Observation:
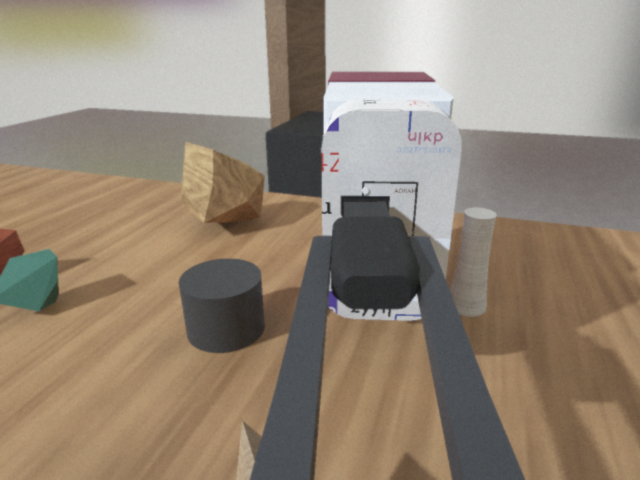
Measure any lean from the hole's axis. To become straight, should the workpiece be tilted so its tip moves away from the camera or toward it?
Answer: It should be tilted so its tip moves toward the camera.
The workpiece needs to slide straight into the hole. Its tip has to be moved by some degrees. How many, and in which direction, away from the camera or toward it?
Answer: 2 degrees, toward the camera.
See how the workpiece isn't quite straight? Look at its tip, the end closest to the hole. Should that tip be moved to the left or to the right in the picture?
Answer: Right
